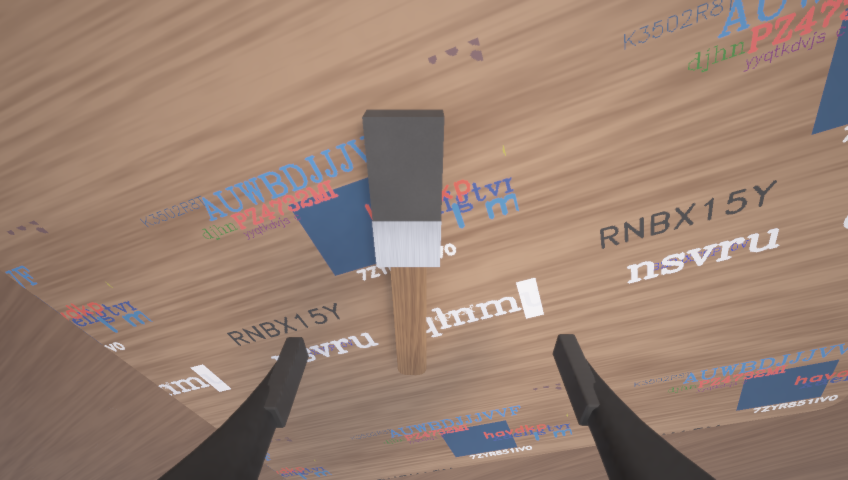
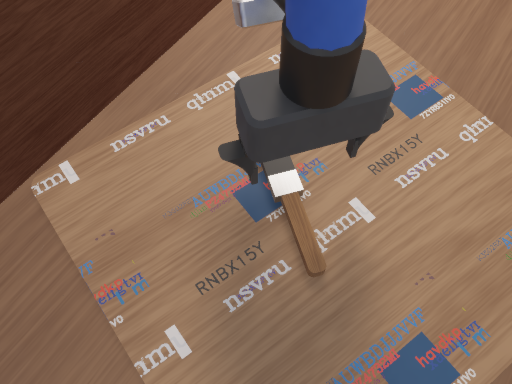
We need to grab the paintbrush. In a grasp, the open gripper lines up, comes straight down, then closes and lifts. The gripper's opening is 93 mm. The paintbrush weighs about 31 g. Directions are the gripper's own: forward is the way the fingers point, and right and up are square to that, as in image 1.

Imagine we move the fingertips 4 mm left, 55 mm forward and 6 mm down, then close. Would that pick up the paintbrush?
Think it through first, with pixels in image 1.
Open fingertips: (331, 268) and (510, 266)
Their height above the table: 5 mm
Way in: clear.
The fingers overlap it by 7 mm from their tips.
Width at the pads: 17 mm
Once gripped, the pads press on it head-on.
Weight: about 31 g
Center of mass: (408, 259), 6 mm horizontally from the middle of where it's gripped
The pads can hold that.
Answer: Yes

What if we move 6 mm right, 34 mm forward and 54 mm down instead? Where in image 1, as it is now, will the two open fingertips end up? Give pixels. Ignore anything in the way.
(355, 360) and (525, 358)
